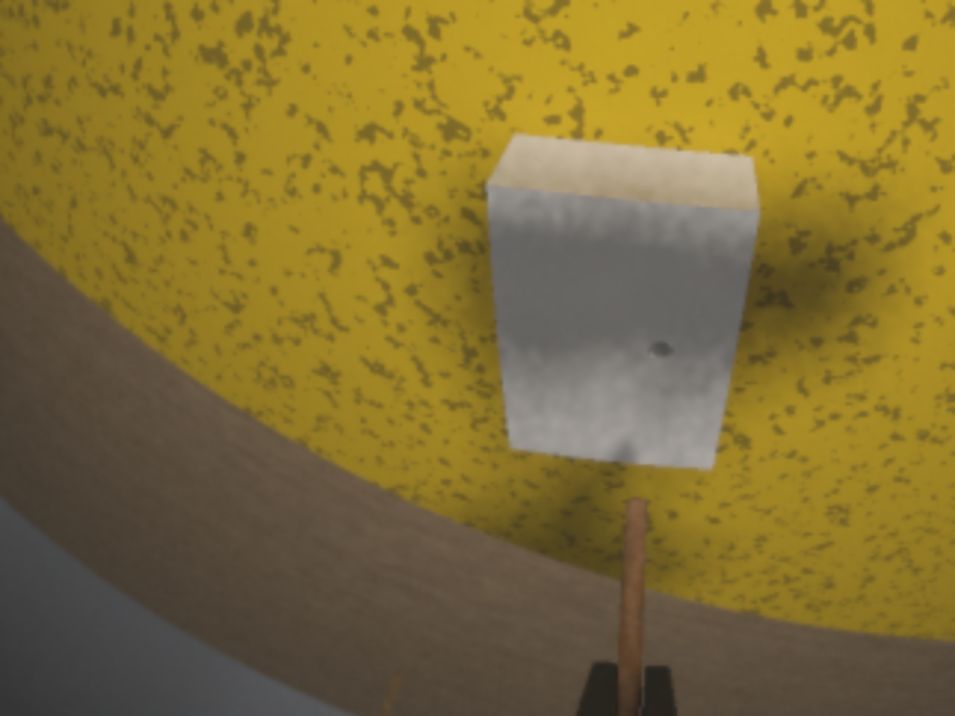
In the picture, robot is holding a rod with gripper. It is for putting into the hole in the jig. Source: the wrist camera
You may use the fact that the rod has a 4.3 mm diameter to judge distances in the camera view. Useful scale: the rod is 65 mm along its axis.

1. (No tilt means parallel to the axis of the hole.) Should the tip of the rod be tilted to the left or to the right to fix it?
The tip should be tilted to the right.
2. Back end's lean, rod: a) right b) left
a
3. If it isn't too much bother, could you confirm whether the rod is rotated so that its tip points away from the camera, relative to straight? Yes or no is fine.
No
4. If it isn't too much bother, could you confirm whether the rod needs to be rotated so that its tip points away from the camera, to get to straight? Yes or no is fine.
Yes
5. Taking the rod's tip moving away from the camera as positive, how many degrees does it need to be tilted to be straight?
8°
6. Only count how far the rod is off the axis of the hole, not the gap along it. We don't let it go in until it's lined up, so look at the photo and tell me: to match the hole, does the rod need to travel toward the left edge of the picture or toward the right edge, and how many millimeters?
Toward the right edge, 3 mm
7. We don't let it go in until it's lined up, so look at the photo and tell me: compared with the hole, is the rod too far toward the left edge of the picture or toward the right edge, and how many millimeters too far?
Toward the left edge, 3 mm
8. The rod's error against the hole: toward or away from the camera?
Away
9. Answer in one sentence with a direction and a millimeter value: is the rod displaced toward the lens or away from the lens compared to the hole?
It is displaced 5 mm away from the lens.
